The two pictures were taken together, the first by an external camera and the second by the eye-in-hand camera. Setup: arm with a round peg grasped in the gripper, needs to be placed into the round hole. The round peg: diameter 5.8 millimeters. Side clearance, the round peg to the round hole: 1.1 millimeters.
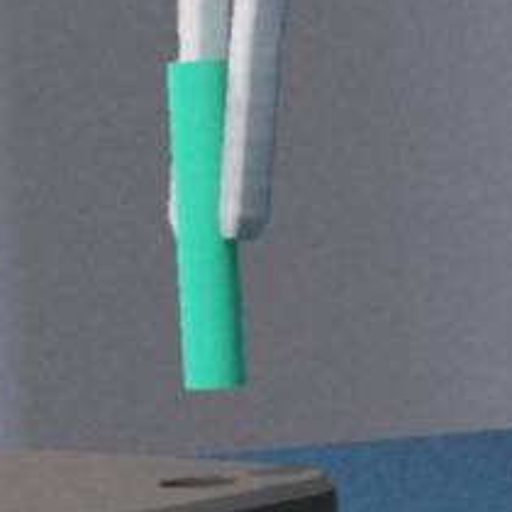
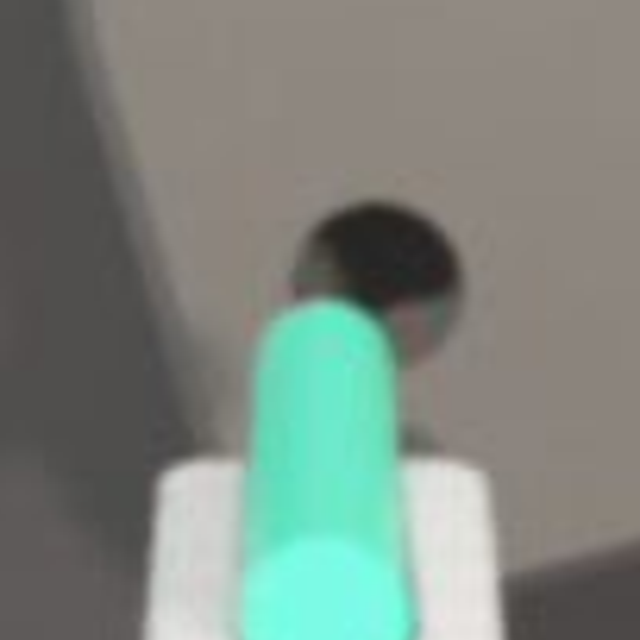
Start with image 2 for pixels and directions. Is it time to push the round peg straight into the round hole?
Not yet. Move the round peg 2 mm right and 1 mm to the near side. Then guide it straight in.
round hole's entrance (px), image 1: [198, 482]
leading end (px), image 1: [215, 385]
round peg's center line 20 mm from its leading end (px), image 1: [204, 173]
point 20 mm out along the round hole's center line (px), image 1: [188, 273]
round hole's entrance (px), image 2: [377, 287]
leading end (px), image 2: [323, 369]
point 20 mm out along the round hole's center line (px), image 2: [377, 421]
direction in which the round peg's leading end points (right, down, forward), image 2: [0.02, -0.03, 1.00]
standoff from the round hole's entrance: 9 mm
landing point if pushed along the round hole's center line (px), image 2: [326, 309]
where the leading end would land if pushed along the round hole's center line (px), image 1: [220, 483]
